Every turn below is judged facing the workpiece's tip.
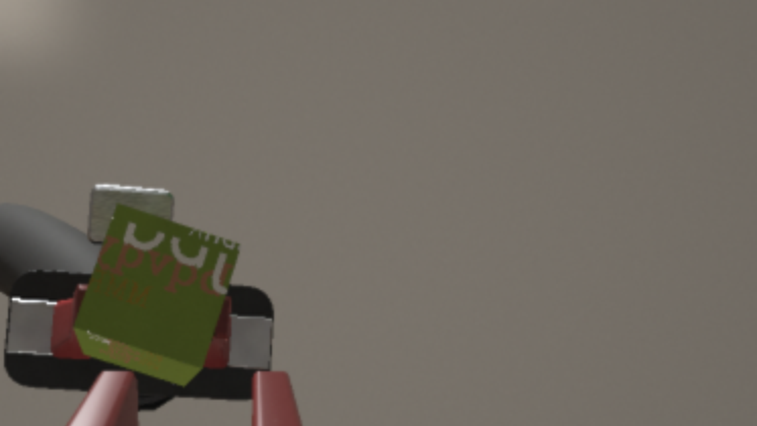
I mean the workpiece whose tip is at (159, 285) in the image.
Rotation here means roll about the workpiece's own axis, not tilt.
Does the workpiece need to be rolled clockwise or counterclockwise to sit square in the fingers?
counterclockwise

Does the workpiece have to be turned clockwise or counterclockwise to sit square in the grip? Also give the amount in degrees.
counterclockwise, 14°
